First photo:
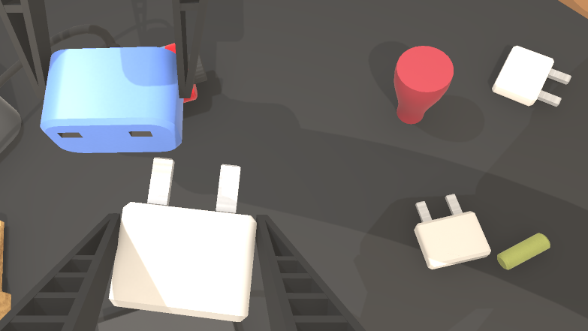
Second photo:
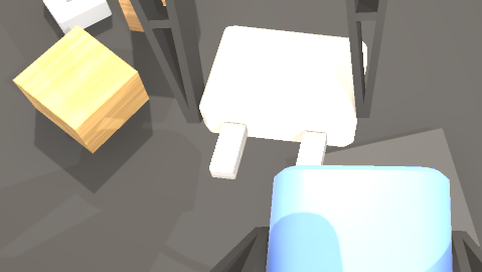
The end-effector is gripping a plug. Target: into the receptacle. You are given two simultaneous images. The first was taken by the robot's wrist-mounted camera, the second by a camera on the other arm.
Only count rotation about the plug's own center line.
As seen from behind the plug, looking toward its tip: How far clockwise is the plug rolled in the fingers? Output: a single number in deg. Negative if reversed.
-5.2
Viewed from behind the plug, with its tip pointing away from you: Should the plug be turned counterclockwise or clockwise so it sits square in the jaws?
clockwise
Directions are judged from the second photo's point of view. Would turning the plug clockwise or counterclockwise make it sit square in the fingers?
counterclockwise
